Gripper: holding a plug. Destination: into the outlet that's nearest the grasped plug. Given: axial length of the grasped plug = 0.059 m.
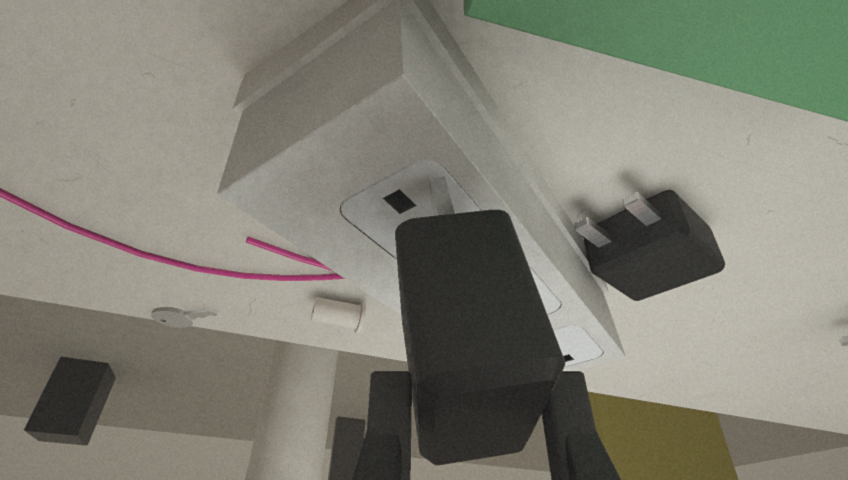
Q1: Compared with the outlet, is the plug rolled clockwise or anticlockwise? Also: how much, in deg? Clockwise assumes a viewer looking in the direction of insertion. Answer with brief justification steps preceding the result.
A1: Across its tip, its midline runs from (429, 215) to (443, 213)
Matched to the outlet, that would run from (430, 218) to (442, 211)
So it's rolled about 33° clockwise
So: clockwise, 33°

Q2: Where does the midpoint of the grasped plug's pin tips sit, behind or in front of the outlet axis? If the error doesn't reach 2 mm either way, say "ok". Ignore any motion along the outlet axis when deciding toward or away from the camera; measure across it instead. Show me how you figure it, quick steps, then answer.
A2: Tip at (436, 214), outlet at (421, 222)
Gap along the axis ≈ 2.0 mm
Pushed straight in, it lands at (435, 209)
Its miss has a component of 12.1 px toward the viewer
Scale that way ≈ 2.31 px/mm
Offset = 12.1 / 2.31 = 5.2 mm
So: in front

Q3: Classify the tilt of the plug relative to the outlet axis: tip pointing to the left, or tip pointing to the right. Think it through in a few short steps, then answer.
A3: Tip at (436, 214)
50 mm back along its center line: (475, 383)
If it were straight, that would be at (453, 390)
The difference has a component of 22.4 px to the right
At about 4.75 px/mm, that's 22.4 / 4.75 = 4.7 mm
Its rear end leans asin(4.7 / 50) = 5° that way, so its tip points to the left
So: left

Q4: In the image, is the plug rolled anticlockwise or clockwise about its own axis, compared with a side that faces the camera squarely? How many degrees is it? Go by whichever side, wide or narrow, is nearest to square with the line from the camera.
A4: clockwise, 10°

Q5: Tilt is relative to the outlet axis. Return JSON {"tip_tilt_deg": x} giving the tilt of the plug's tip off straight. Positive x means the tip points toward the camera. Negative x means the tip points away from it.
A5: {"tip_tilt_deg": -3}

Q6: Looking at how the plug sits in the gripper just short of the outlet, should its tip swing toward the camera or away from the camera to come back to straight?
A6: Its tip should swing 3° toward the camera.
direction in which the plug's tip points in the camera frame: [-0.15, -0.74, 0.66]
